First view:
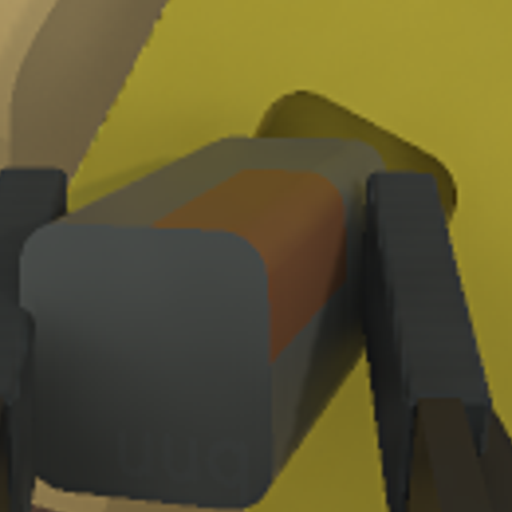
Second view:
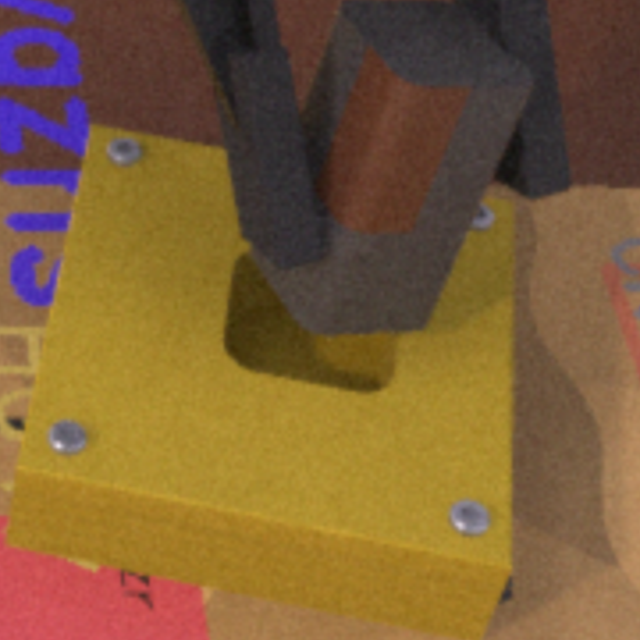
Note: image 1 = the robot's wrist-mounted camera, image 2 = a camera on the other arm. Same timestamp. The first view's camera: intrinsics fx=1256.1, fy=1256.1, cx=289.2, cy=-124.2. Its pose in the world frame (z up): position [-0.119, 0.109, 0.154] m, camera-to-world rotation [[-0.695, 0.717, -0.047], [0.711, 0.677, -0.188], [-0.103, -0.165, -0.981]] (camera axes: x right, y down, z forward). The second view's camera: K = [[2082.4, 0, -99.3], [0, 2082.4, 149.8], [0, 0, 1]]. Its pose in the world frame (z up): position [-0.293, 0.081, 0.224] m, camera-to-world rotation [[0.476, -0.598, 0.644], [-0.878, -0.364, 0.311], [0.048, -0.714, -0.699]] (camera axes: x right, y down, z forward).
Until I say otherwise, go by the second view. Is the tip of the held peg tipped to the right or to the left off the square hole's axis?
left
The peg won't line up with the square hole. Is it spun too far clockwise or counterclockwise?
It's spun 28° too far counterclockwise.
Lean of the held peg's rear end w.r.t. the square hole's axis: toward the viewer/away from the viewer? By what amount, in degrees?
away, 13°
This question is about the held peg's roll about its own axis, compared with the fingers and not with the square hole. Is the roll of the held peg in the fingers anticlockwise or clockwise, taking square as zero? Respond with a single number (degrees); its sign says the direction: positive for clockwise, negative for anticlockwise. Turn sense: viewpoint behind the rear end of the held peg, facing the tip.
-3
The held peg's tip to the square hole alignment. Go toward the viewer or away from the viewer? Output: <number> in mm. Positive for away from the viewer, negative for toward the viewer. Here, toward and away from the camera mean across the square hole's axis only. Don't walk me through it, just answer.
-2.7
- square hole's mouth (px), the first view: (328, 221)
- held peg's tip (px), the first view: (293, 235)
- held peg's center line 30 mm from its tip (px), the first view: (183, 328)
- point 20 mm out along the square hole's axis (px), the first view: (312, 244)
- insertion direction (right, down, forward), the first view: [0.10, 0.16, 0.98]
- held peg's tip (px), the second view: (338, 284)
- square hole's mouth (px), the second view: (312, 318)
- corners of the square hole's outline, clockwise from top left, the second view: (236, 242), (401, 273), (393, 399), (219, 365)
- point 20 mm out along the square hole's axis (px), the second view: (341, 214)
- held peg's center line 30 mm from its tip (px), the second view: (413, 97)
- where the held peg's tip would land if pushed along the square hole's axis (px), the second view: (331, 308)
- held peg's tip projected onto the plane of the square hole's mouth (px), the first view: (297, 230)
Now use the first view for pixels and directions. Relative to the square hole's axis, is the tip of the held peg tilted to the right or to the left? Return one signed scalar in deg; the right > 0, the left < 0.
11
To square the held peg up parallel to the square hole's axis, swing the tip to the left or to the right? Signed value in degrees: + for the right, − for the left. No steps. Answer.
-11
